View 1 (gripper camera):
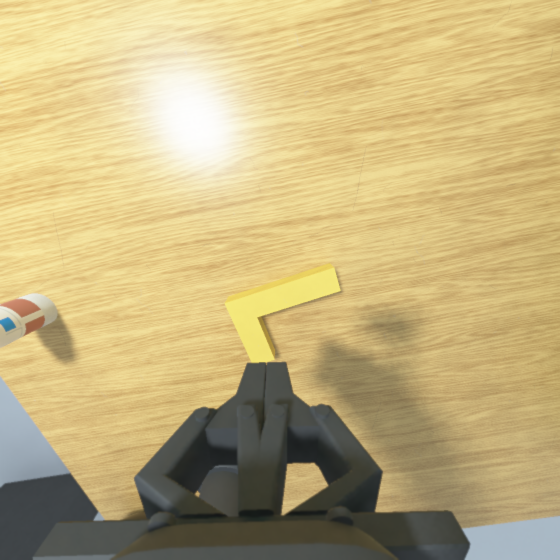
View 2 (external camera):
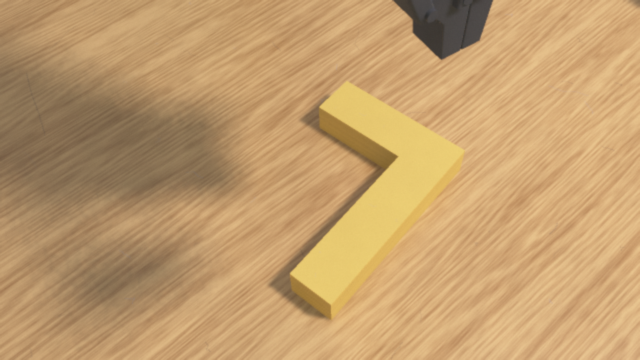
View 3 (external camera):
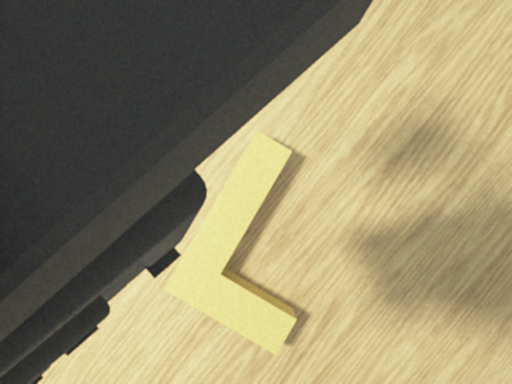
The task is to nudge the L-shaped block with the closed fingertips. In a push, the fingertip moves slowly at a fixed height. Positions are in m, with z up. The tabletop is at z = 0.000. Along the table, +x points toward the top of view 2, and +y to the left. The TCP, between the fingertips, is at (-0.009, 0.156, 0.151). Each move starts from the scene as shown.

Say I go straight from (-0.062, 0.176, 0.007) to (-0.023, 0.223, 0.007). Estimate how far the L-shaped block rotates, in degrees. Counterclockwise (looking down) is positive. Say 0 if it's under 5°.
-31

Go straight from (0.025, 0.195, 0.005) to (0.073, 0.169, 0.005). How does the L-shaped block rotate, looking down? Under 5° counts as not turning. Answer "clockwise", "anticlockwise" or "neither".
clockwise

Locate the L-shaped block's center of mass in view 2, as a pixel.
(377, 186)

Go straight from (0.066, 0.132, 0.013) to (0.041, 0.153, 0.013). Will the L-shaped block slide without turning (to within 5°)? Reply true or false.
true

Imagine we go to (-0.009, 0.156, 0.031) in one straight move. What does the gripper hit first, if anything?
Nothing

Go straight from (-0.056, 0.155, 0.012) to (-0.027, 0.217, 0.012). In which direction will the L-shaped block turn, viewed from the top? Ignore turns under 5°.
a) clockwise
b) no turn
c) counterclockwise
a

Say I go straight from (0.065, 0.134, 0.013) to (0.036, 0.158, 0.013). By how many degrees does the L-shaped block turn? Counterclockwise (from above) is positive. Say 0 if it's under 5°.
0

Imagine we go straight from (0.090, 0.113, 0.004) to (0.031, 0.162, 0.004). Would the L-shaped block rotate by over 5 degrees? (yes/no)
no

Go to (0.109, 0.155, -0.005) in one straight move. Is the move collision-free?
No.

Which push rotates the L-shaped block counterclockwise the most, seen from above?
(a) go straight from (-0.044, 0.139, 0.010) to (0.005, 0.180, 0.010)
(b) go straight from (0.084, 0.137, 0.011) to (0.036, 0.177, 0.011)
(b)

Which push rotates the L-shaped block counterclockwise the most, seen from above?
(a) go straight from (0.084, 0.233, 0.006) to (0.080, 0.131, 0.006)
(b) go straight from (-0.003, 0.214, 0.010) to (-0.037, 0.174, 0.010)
(b)
